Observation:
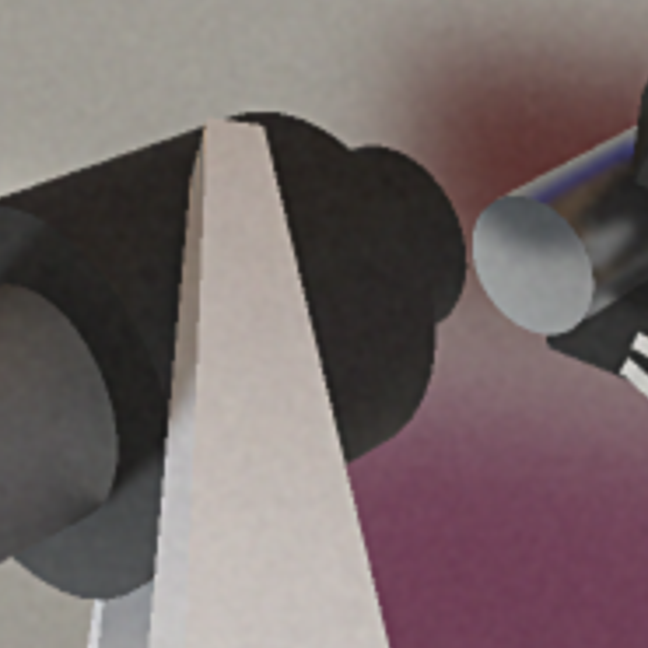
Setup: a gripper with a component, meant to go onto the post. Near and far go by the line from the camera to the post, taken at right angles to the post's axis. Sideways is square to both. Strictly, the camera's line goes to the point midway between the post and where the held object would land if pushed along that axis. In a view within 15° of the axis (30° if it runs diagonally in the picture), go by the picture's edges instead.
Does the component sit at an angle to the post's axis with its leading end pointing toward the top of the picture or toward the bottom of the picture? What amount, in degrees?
down, 1.7°
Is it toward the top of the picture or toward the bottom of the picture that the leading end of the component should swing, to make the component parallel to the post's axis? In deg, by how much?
up, 1.7°
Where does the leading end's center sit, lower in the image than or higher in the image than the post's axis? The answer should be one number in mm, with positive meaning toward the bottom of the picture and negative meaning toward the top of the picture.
-8
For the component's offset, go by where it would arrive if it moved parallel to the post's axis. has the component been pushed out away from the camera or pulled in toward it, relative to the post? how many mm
pushed out away from the camera, 4 mm
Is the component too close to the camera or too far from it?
Too far
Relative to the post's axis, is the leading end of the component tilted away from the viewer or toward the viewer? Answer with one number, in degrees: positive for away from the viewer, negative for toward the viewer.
2.1
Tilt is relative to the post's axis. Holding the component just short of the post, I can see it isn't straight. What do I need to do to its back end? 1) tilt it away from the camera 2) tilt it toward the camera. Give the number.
1
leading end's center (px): (390, 237)
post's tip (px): (530, 265)
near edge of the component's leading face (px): (452, 201)
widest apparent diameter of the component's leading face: 195 px
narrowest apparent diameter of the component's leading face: 138 px
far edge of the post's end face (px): (484, 289)
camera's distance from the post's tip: 16.7 cm
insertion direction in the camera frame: [0.70, -0.23, 0.67]
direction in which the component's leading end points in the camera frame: [0.70, -0.19, 0.69]
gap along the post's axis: 10 mm
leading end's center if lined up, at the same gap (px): (465, 303)
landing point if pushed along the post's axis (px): (457, 203)
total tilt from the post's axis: 2.7°
